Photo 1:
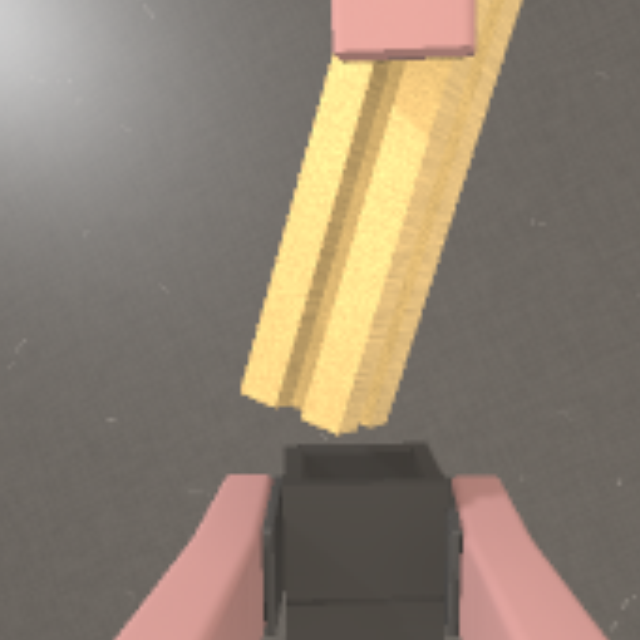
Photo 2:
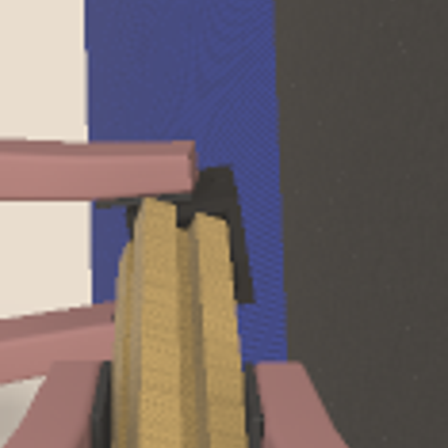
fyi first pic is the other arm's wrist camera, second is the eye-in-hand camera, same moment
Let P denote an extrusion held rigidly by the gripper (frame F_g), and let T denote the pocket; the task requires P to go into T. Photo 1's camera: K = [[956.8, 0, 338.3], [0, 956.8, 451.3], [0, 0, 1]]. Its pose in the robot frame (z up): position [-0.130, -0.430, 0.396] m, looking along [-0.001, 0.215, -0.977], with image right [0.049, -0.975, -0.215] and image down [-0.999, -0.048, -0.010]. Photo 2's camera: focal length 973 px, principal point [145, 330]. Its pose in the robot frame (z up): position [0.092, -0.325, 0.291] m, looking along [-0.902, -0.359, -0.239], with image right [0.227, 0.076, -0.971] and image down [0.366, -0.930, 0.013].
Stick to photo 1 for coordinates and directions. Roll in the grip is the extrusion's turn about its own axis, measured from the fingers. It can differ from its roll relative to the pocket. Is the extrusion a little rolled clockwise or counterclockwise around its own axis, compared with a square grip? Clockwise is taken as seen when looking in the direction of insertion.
Clockwise

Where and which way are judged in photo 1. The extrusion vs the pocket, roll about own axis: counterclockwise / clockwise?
Clockwise

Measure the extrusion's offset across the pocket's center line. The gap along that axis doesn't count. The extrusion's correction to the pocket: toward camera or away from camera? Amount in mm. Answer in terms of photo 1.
Away from camera, 3.8 mm.

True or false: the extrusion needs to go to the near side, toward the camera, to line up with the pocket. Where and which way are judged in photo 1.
False

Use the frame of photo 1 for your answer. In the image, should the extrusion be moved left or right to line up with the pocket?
Right
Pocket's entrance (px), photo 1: [360, 462]
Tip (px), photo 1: [315, 408]
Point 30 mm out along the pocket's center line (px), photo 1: [359, 300]
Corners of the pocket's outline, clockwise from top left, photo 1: [305, 450], [408, 448], [421, 477], [306, 479]
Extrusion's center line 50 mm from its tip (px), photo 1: [399, 126]
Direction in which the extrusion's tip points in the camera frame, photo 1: [-0.29, 0.92, 0.27]
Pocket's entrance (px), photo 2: [191, 259]
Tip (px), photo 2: [171, 243]
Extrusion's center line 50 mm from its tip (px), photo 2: [174, 380]
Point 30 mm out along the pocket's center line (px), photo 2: [192, 298]
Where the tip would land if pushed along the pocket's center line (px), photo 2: [171, 230]
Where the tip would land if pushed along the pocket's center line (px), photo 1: [316, 468]

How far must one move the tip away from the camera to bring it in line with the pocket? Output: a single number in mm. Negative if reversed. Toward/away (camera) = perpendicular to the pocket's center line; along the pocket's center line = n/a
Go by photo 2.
7.6

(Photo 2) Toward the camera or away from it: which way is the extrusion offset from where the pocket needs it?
Toward
